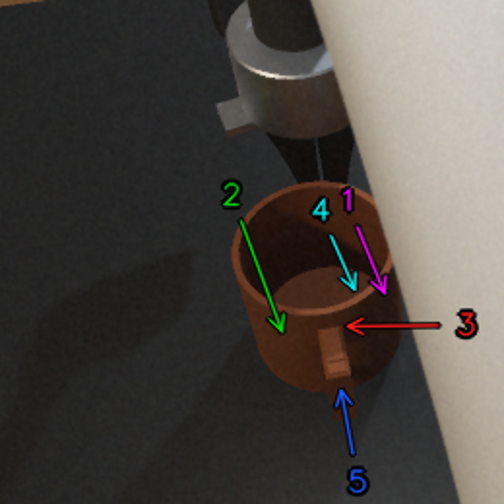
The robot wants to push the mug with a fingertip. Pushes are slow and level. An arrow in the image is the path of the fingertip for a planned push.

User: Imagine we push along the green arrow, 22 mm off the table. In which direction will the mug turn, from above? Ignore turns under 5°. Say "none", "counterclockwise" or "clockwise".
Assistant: counterclockwise
